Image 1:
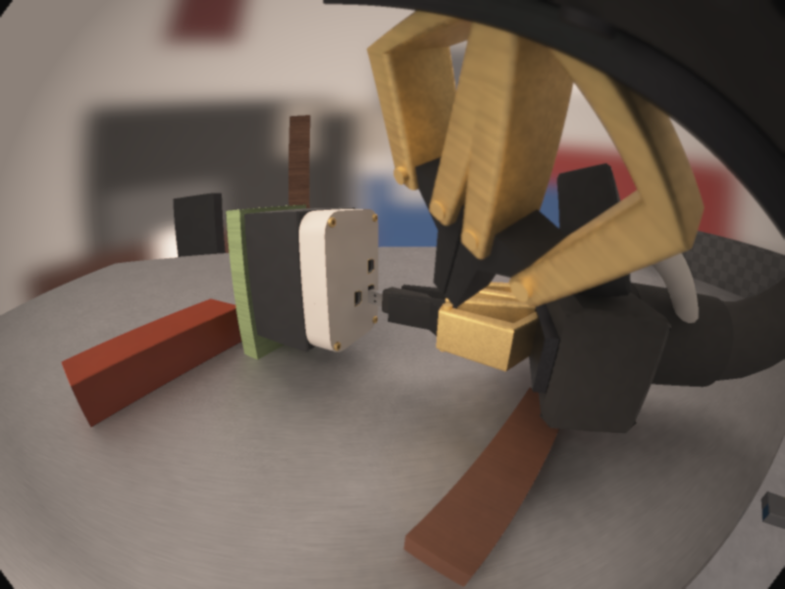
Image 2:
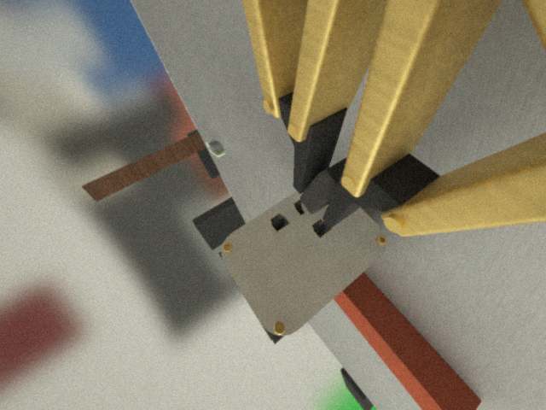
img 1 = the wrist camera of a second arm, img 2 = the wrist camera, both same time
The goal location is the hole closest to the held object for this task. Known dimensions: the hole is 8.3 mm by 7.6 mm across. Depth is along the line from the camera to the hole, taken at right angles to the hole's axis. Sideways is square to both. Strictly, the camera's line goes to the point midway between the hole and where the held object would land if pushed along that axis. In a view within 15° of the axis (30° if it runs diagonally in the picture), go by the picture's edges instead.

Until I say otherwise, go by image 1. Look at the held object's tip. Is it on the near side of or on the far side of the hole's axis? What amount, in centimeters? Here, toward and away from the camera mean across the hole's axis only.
0.19 cm to the near side

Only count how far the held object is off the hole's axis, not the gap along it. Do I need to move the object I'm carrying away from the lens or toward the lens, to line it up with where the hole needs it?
I need to move it away from the lens.

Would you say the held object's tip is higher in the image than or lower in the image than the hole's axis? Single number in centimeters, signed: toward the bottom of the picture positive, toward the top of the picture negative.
0.26

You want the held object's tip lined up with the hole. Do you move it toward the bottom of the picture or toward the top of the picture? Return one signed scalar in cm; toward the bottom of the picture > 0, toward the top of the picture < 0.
-0.26

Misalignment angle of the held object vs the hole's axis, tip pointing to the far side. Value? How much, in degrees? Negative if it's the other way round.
10

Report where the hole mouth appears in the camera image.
[371, 291]

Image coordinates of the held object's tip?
[371, 295]

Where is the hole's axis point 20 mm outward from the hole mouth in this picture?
[400, 295]

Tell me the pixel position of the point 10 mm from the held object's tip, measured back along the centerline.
[384, 298]

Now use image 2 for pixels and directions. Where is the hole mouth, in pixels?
[302, 206]

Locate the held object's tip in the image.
[308, 206]

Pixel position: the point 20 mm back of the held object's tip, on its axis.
[321, 193]

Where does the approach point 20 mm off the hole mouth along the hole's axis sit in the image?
[309, 187]

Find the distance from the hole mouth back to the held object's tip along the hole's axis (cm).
0.19

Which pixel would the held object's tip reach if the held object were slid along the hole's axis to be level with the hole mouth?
[307, 208]

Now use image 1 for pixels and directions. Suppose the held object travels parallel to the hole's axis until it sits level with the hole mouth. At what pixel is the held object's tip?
[369, 294]

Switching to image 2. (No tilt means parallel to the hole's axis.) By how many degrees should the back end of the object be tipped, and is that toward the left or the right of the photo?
9°, toward the left.

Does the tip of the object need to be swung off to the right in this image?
Yes.

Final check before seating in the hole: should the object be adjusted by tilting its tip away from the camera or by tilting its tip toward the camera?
It should be adjusted by tilting its tip 5° toward the camera.
